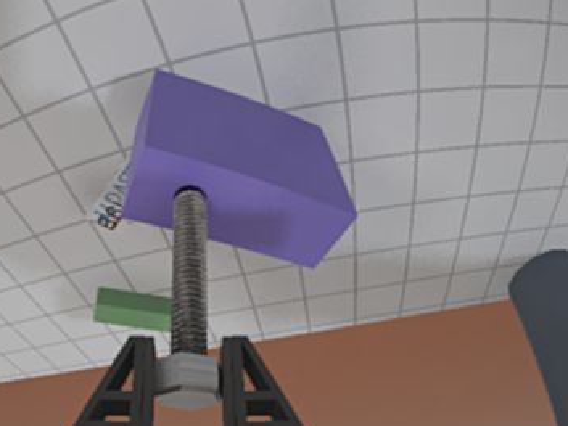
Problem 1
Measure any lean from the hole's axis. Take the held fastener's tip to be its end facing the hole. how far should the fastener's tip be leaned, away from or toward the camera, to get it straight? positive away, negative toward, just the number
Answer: +7°
